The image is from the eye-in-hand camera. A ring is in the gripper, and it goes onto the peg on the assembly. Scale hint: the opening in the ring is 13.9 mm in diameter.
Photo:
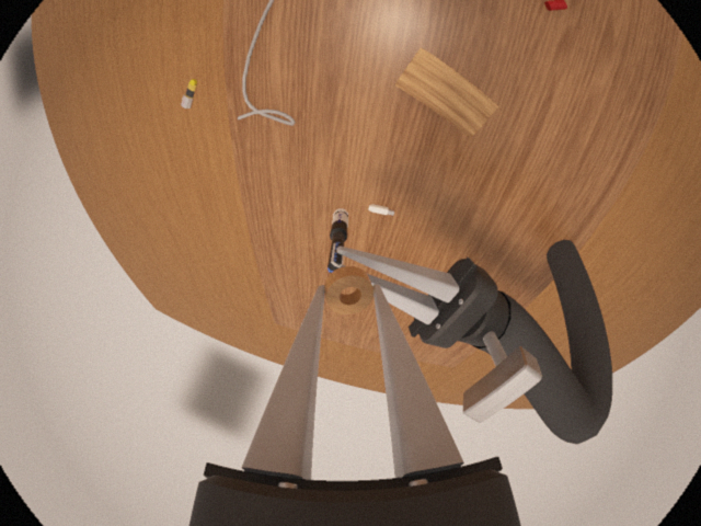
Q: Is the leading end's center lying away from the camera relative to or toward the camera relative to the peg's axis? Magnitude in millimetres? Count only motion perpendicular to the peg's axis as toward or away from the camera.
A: 2.0 mm toward
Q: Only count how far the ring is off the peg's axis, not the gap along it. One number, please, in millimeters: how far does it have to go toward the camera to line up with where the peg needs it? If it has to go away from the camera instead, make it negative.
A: -2.0 mm
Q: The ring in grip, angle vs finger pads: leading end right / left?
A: Left
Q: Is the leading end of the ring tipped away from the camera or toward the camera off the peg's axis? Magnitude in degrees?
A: 1° away
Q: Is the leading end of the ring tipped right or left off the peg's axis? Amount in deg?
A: 10° left
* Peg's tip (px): (334, 269)
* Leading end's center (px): (347, 285)
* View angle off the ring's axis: 36°
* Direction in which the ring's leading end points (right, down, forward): [-0.17, -0.49, 0.85]
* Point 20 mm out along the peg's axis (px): (333, 285)
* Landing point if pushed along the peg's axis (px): (347, 268)
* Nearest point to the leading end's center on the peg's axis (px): (333, 287)
